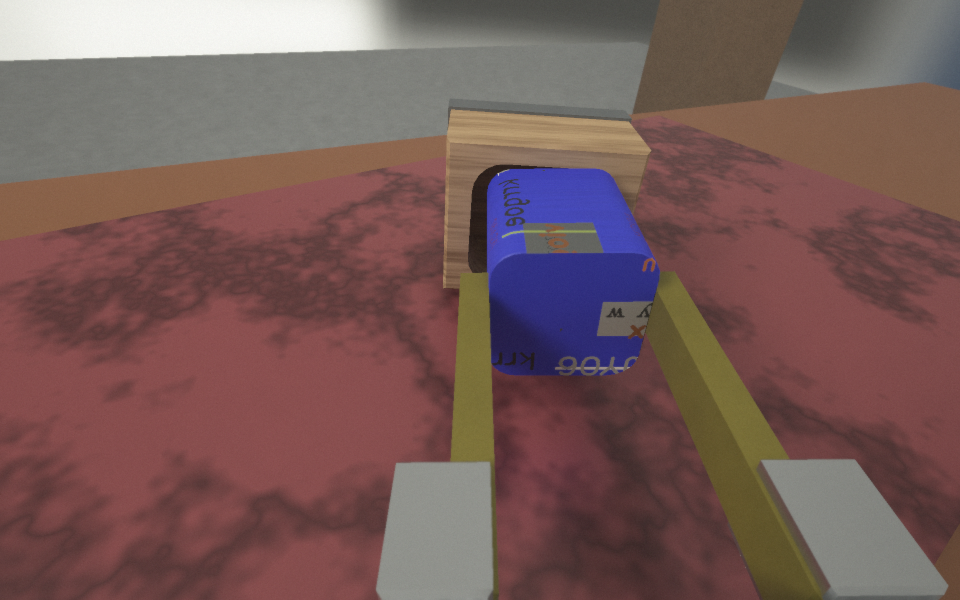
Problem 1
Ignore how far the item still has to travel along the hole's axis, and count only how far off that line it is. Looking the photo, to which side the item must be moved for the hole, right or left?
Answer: Left

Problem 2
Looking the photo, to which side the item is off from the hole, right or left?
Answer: Right

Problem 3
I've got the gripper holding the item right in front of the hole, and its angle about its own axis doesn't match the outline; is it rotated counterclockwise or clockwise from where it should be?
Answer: It's rotated 4° counterclockwise from where it should be.

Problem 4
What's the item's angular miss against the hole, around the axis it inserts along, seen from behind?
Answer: 4 degrees counterclockwise
